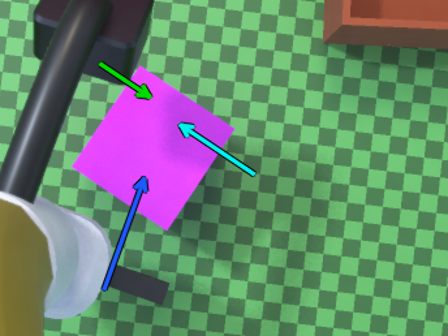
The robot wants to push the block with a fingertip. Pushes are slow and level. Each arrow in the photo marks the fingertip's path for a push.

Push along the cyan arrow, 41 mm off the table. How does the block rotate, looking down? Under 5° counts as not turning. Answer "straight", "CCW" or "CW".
CCW
